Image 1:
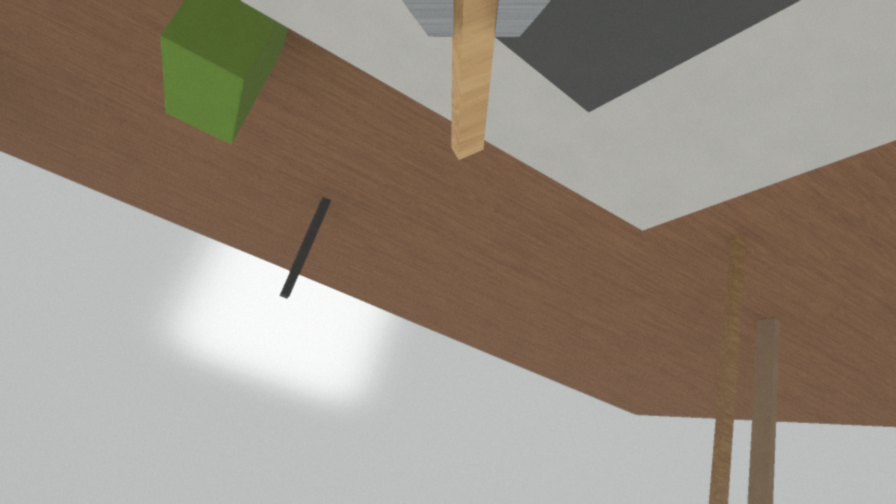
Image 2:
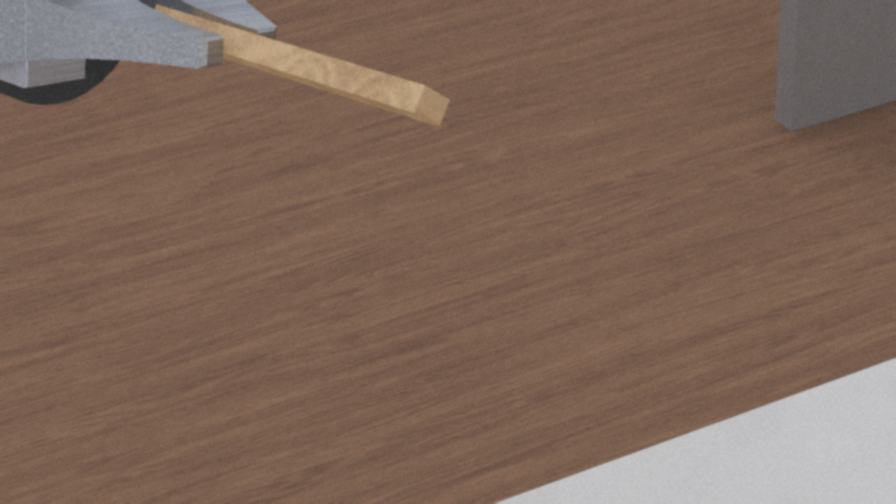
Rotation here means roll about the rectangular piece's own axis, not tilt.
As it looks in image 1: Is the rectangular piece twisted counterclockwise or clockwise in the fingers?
Counterclockwise
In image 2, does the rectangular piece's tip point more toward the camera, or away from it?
Toward
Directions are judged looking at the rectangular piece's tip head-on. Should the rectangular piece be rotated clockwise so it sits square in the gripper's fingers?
No
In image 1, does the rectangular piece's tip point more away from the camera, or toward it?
Away
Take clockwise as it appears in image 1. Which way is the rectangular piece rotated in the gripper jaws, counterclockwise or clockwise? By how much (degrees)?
Counterclockwise, 26°
